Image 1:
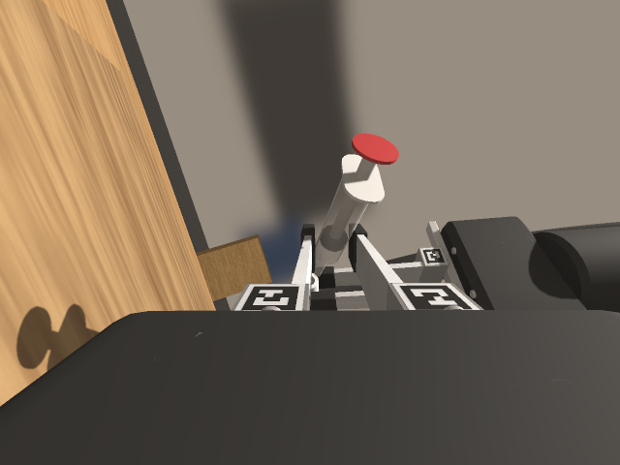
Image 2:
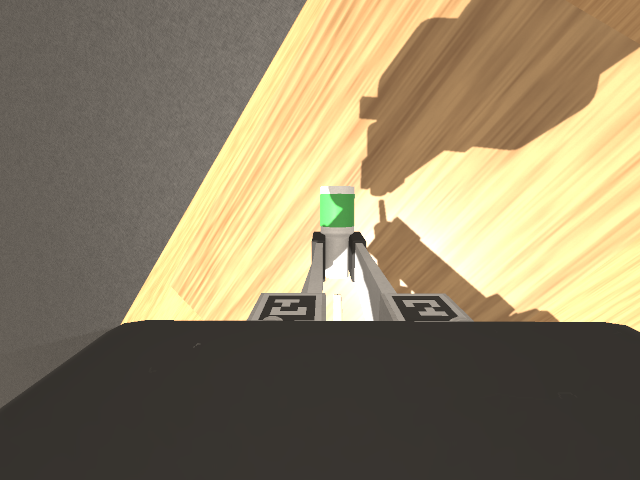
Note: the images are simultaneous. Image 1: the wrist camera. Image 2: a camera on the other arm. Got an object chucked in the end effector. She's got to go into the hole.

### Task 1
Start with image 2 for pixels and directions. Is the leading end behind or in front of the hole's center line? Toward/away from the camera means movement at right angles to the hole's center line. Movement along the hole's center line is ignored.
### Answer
in front
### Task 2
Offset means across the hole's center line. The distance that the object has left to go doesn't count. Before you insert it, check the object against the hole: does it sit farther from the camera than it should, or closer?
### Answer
Closer
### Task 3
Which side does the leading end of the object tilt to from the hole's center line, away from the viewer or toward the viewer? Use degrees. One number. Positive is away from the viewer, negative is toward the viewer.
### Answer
+15
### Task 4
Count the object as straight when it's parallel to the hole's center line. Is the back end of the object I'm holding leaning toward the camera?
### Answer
Yes.
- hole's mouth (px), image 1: (309, 280)
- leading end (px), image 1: (317, 273)
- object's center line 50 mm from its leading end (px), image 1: (339, 226)
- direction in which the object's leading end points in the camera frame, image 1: [-0.22, 0.64, 0.74]
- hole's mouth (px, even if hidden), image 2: (336, 276)
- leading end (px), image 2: (337, 294)
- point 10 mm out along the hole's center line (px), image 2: (336, 292)
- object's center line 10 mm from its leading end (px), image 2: (337, 312)
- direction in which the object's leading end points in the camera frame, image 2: [-0.01, -0.99, 0.12]
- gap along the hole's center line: 9.2 mm
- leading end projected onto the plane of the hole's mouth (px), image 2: (337, 278)
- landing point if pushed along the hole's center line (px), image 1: (317, 280)
